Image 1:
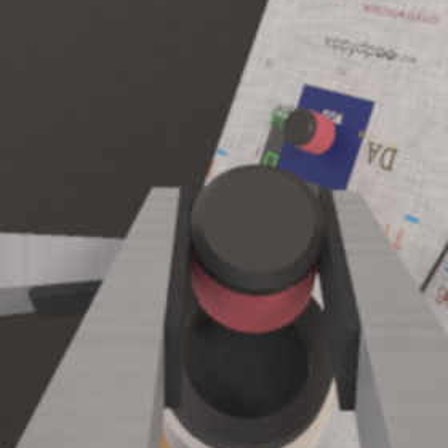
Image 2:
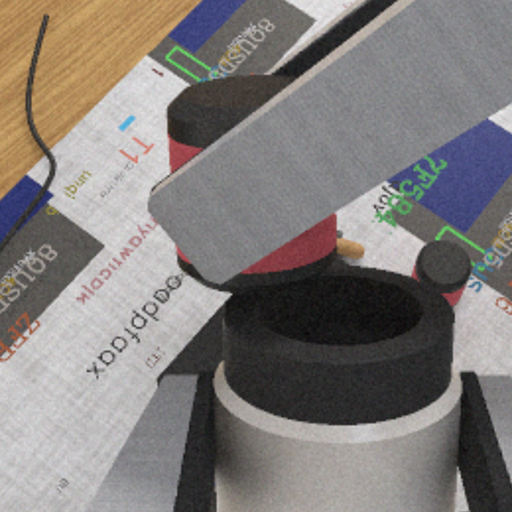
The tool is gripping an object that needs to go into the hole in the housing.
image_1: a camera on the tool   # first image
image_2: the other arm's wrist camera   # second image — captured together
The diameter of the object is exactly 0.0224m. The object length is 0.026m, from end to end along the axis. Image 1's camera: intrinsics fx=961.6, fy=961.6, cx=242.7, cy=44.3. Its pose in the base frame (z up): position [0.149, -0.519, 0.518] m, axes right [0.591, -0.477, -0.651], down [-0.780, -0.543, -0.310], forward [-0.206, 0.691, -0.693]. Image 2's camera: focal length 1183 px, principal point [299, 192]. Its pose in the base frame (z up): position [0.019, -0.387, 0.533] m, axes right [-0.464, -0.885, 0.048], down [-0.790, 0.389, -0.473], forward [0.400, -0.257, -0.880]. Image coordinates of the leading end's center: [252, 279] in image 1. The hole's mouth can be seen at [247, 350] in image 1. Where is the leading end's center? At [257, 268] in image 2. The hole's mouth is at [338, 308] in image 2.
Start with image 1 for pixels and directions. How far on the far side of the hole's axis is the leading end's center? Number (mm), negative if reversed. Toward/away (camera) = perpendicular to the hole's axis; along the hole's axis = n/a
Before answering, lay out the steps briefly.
Image 1: leading end at [252, 279], hole at [247, 350]
Image 2: leading end at [257, 268], hole at [338, 308]
Let g be the gap along the axis, d the offset away from image 1's camera, and s the offset to the right in image 1
s ≈ -0.3 mm
In image 1 it looks 12.6 mm out along the axis: 0.28 g + 0.96 d = 12.6
In image 2 it looks 5.4 mm out along the axis: 0.91 g + 0.07 d + 0.41 s = 5.4
Solving: g = 5.2 mm, d = 11.6 mm
Answer: 11.6
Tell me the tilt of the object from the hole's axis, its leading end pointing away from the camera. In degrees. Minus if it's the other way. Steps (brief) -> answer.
Leading end at [252, 279]
20 mm back along its center line: [257, 233]
If it were straight, that would be at [256, 237]
The difference has a component of 4.3 px further from the camera
At about 5.61 px/mm, that's 4.3 / 5.61 = 0.8 mm
Its back end leans asin(0.8 / 20) = 2° that way, so its leading end points nearer to the camera
Answer: -2
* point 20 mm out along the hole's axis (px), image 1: [250, 315]
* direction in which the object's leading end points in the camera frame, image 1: [-0.03, 0.58, 0.81]
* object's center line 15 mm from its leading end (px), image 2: [252, 166]
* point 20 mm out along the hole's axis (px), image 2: [340, 173]
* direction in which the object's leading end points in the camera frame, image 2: [0.03, 0.95, 0.32]
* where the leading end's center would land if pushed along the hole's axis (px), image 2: [258, 301]
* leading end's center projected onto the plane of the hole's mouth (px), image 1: [251, 289]
